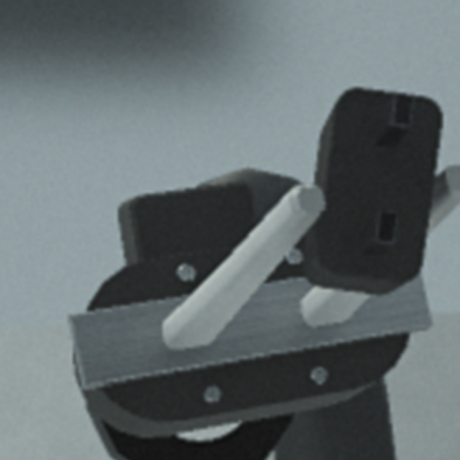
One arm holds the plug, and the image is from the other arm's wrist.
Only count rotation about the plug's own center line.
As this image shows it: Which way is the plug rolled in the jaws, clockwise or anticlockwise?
clockwise
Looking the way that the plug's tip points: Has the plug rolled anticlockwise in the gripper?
yes
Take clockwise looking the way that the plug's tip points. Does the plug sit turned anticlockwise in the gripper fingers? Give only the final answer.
yes
